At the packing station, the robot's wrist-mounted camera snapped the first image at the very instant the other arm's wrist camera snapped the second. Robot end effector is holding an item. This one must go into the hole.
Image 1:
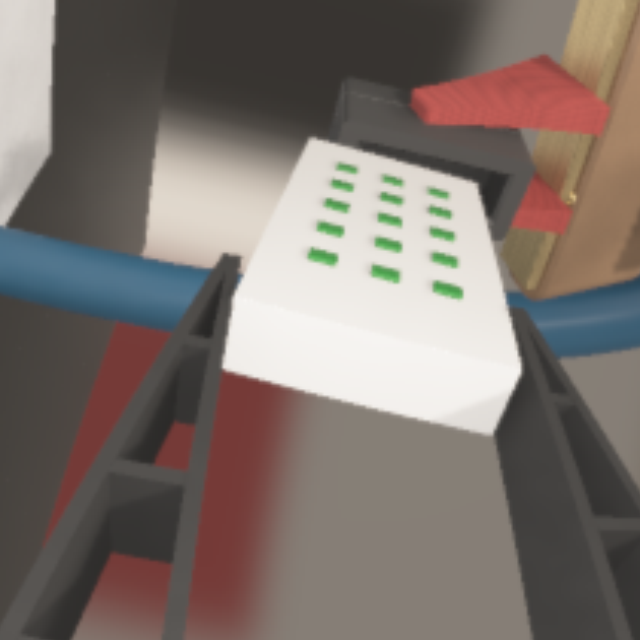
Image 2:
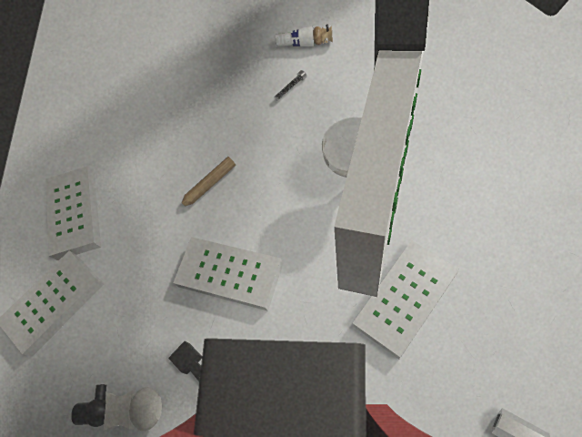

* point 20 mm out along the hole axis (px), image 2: [303, 276]
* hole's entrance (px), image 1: [429, 184]
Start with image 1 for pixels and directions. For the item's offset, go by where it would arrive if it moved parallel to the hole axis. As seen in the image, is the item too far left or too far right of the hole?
Too far left
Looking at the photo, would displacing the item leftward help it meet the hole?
No
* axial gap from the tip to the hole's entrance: 0.0280 m
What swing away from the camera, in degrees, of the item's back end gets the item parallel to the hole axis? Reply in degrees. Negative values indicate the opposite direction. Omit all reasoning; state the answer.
13
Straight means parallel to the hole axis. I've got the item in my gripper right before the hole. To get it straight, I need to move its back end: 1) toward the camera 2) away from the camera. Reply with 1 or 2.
2
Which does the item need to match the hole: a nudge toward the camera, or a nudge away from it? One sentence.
It needs a nudge away from the camera.
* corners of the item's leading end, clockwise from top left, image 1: [310, 137], [476, 183], [460, 228], [299, 184]
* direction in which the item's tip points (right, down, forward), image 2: [-0.26, 0.86, -0.45]
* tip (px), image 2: [358, 266]
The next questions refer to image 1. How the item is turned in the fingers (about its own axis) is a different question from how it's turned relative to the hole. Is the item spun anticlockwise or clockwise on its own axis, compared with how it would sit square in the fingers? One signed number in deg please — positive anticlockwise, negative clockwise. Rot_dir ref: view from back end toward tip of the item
-1
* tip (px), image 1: [387, 183]
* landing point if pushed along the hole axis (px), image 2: [358, 366]
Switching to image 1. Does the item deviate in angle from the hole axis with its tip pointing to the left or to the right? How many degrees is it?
right, 3 degrees
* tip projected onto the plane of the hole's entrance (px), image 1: [382, 132]
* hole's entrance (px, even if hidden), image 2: [300, 357]
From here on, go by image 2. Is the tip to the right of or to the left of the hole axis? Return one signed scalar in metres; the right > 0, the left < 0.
0.0147
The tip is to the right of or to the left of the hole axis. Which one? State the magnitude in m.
right, 0.0147 m
